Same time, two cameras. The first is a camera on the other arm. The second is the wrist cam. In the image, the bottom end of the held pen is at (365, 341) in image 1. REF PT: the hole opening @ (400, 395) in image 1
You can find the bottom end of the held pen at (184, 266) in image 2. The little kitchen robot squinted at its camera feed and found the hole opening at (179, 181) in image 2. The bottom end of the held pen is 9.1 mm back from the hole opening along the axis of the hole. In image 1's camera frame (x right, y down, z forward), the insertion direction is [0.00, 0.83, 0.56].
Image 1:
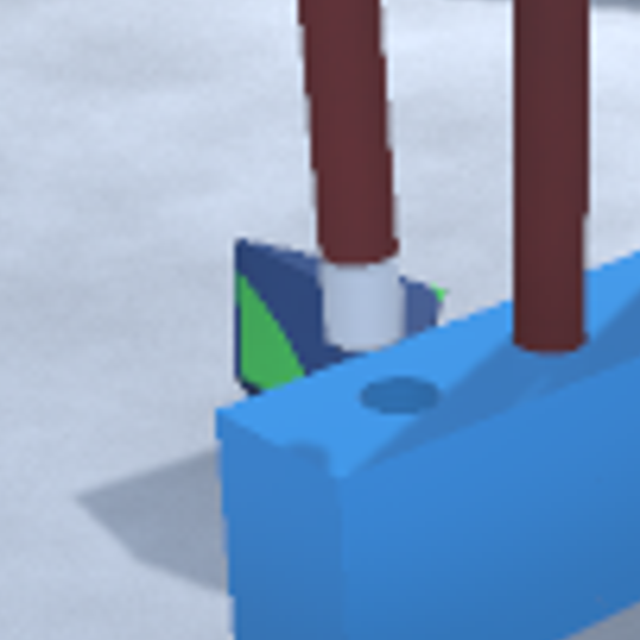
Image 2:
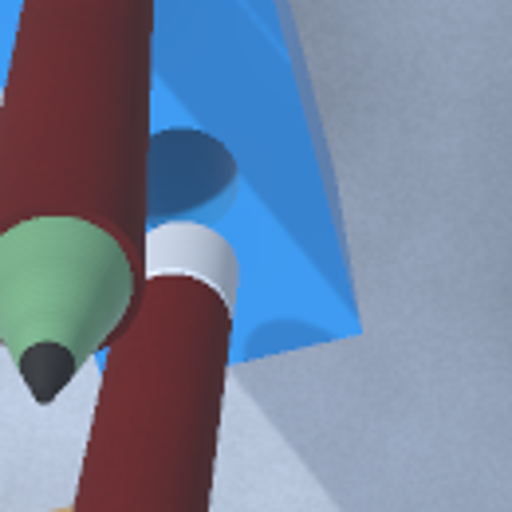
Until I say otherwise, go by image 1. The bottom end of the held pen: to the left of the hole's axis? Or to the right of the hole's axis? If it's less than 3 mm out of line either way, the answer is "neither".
Left

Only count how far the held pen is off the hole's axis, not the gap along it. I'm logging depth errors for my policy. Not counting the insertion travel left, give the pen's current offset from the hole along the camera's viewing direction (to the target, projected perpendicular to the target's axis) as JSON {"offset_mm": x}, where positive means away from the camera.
{"offset_mm": -2.2}

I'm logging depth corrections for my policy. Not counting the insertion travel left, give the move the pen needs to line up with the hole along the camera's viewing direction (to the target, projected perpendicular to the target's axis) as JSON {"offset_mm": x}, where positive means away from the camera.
{"offset_mm": 2.2}

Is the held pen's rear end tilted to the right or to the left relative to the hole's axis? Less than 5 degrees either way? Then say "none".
none

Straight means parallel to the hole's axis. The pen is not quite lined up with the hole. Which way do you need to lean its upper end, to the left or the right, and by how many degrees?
To the right, 1.9°

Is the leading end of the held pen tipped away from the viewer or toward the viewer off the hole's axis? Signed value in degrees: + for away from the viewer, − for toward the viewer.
-4.2
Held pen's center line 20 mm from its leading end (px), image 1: (353, 190)
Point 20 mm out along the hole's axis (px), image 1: (395, 254)
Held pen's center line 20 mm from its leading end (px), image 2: (165, 368)
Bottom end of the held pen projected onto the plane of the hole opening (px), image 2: (183, 226)
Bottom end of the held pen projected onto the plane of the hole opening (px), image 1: (368, 404)
